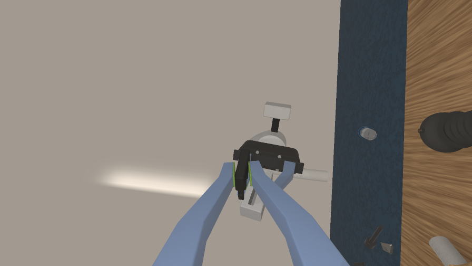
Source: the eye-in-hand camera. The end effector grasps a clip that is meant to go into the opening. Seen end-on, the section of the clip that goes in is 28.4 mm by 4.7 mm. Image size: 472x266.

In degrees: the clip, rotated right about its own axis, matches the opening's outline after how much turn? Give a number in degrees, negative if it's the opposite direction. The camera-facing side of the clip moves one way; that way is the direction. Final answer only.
-9
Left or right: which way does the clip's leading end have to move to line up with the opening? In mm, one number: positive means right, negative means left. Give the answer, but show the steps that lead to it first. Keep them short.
Leading end at (243, 187), opening at (254, 192)
Gap along the axis ≈ 19.7 mm
Pushed straight in, it lands at (244, 199)
Its miss has a component of 11.0 px left
Scale that way ≈ 1.03 px/mm
Offset = 11.0 / 1.03 = 10.7 mm
=> +10.7
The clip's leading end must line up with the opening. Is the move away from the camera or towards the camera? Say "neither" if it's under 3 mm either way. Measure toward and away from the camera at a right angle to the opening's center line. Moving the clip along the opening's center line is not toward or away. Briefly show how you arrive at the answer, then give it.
Leading end at (243, 187), opening at (254, 192)
Gap along the axis ≈ 19.7 mm
Pushed straight in, it lands at (244, 199)
Its miss has a component of 7.6 px towards the camera
Scale that way ≈ 0.91 px/mm
Offset = 7.6 / 0.91 = 8.4 mm
=> Away
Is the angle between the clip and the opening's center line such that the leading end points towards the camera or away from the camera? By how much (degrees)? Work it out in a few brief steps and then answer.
Leading end at (243, 187)
30 mm back along its center line: (242, 164)
If it were straight, that would be at (242, 165)
The difference has a component of 0.7 px away from the camera
At about 0.95 px/mm, that's 0.7 / 0.95 = 0.7 mm
Its rear end leans asin(0.7 / 30) = 1° that way, so its leading end points towards the camera
=> Towards, 1 deg
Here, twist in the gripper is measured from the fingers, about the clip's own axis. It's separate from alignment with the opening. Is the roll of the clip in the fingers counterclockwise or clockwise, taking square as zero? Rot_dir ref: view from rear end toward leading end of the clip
Clockwise
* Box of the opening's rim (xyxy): [248, 180, 261, 205]
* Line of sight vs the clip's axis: 36 deg
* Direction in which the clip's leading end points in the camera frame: [0.05, 0.78, 0.62]
